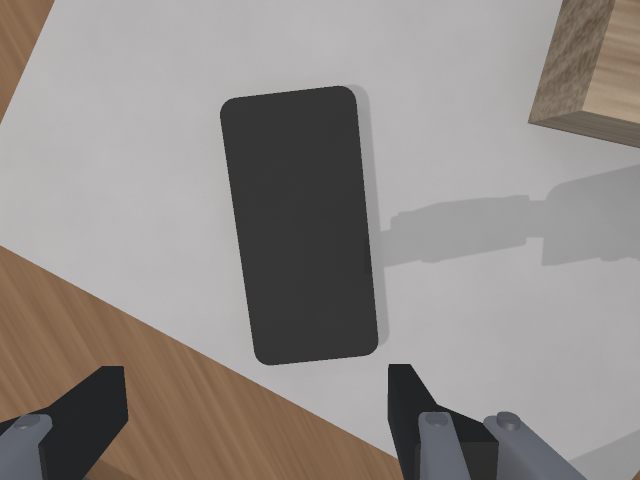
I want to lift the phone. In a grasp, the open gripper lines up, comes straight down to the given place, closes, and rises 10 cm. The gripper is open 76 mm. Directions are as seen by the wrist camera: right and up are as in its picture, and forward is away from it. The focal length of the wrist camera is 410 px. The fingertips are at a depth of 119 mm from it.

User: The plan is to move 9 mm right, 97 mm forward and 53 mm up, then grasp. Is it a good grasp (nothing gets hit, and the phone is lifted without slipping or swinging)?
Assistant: Yes

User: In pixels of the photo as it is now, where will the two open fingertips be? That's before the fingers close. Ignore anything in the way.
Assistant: (229, 225) and (374, 223)

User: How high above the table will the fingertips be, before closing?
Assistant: 5 mm
